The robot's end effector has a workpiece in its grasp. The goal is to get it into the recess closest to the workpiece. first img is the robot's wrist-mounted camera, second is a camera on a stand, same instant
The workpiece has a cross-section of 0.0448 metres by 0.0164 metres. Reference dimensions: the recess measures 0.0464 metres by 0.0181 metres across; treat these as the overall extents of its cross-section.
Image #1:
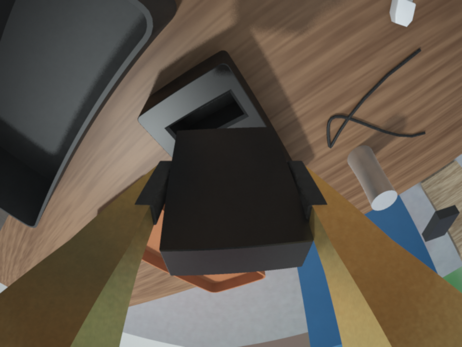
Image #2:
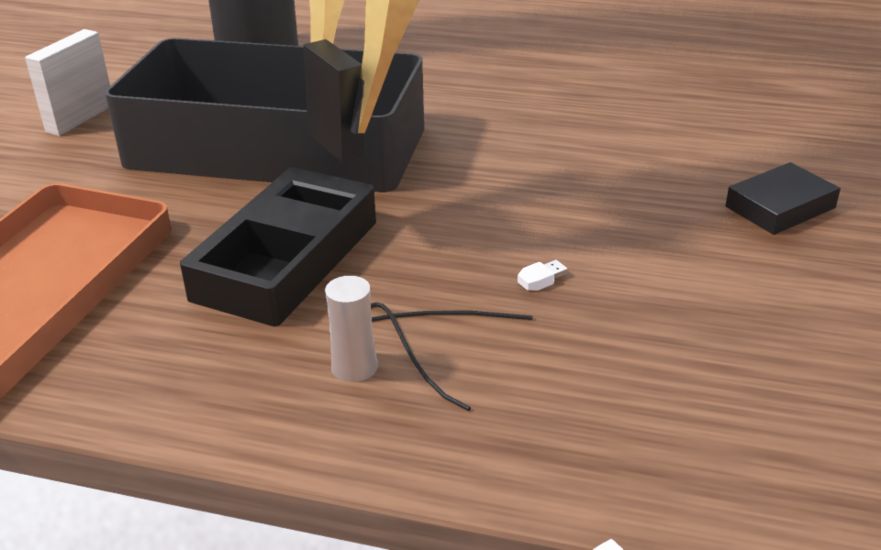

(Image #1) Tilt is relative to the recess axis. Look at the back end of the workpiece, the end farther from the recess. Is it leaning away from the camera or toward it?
Toward it
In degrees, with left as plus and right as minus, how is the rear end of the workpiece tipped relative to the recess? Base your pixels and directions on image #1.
-2°
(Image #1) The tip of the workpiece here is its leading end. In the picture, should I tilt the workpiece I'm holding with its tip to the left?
No
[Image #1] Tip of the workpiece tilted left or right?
Left
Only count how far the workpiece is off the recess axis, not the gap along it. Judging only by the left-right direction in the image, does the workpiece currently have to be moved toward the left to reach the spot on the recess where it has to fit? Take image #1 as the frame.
Yes
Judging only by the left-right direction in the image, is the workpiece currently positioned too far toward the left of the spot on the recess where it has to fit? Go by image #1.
No
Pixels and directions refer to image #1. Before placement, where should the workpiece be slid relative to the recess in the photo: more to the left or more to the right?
It should be slid more to the left.
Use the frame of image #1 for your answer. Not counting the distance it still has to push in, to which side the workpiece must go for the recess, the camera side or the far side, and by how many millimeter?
To the far side, 12.9 mm.
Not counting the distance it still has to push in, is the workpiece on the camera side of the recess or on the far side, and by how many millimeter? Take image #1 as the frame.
On the camera side, 12.9 mm.
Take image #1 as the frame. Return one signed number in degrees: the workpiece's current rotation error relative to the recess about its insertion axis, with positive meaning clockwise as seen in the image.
31
